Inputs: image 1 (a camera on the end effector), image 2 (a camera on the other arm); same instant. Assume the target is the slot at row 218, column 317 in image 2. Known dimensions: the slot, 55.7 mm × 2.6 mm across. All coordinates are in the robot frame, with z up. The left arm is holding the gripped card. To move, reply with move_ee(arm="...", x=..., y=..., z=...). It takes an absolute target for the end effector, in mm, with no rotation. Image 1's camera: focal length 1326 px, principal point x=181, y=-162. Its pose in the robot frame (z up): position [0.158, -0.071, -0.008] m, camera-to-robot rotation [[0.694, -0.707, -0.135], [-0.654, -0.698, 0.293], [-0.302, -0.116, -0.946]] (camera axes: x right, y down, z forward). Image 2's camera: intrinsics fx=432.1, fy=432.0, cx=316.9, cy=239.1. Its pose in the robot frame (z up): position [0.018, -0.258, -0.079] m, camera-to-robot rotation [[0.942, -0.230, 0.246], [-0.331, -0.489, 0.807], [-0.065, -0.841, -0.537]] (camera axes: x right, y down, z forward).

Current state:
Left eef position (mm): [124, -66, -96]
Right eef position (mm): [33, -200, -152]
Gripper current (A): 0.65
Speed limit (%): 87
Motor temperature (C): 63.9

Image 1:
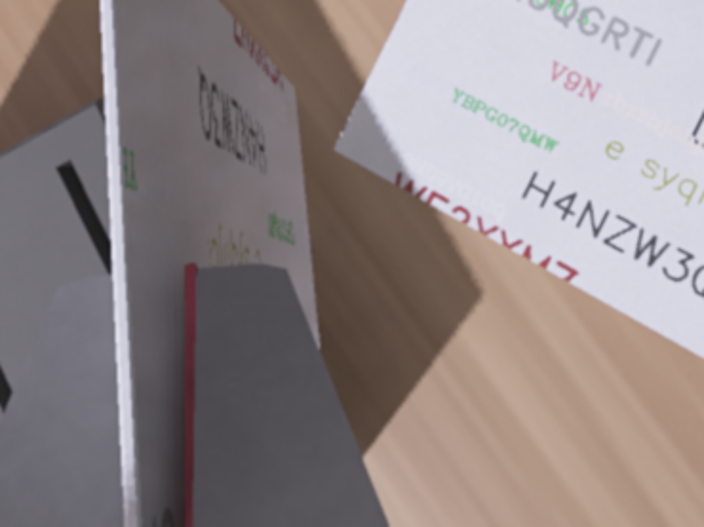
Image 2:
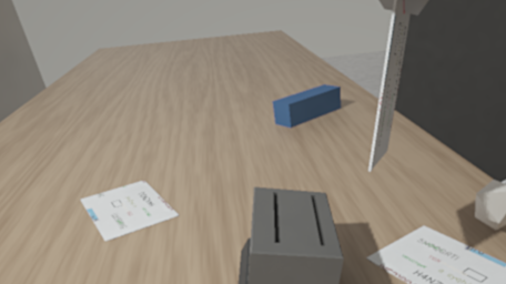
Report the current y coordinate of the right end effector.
-200 mm
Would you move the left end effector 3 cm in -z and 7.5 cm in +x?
move_ee(arm="left", x=199, y=-66, z=-126)
